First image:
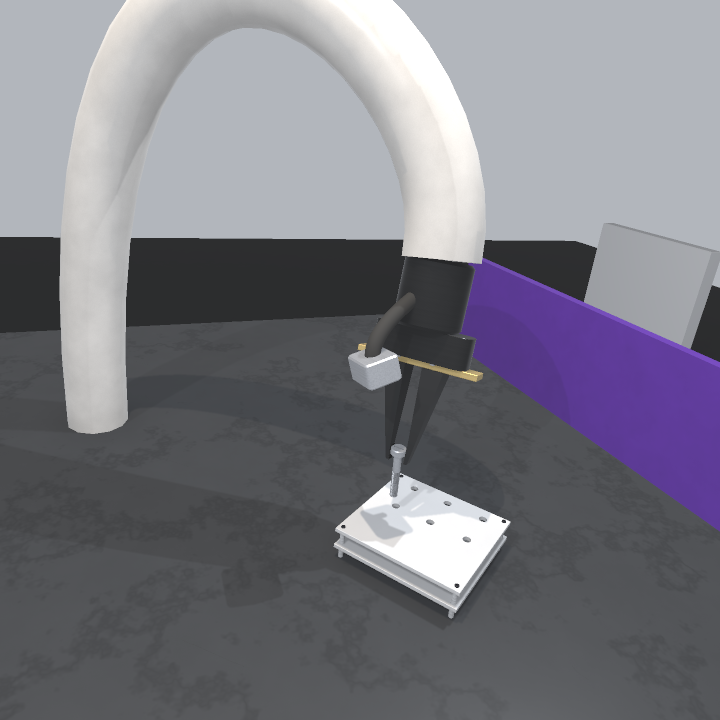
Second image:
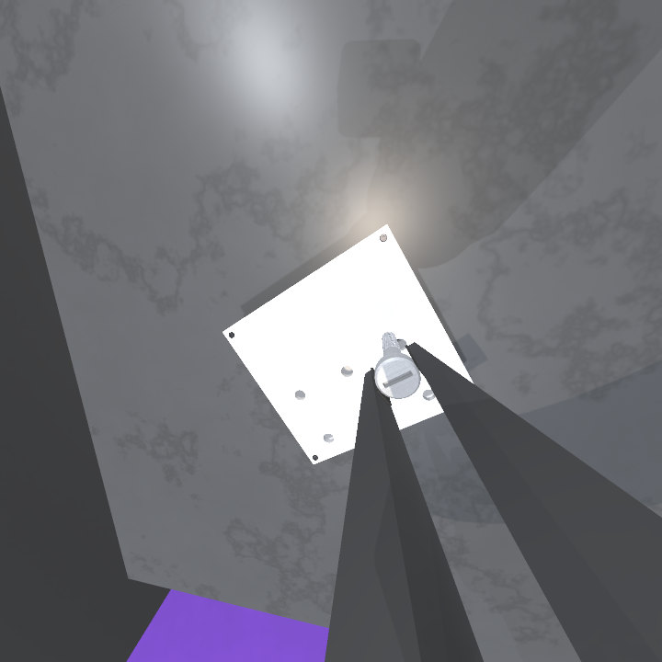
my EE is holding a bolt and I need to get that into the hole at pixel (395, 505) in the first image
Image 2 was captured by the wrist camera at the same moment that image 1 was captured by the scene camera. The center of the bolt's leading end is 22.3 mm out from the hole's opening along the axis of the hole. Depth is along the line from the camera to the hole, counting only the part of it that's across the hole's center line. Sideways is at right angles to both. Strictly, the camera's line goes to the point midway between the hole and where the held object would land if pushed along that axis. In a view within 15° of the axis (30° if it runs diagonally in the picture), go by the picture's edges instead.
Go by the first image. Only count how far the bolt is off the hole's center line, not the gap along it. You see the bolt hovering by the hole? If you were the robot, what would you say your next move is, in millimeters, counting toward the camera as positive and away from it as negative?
-13.6 mm

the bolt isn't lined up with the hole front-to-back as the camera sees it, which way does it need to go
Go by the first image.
back, away from the camera
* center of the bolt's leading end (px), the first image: (393, 495)
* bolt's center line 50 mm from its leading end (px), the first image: (398, 453)
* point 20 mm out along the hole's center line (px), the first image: (398, 489)
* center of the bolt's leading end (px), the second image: (388, 338)
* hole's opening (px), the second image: (400, 344)
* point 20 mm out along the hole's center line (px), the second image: (404, 355)
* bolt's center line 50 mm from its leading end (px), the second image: (396, 372)
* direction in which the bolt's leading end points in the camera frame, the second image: [0.18, -0.22, 0.96]
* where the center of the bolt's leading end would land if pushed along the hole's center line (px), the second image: (386, 328)
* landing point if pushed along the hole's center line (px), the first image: (390, 513)
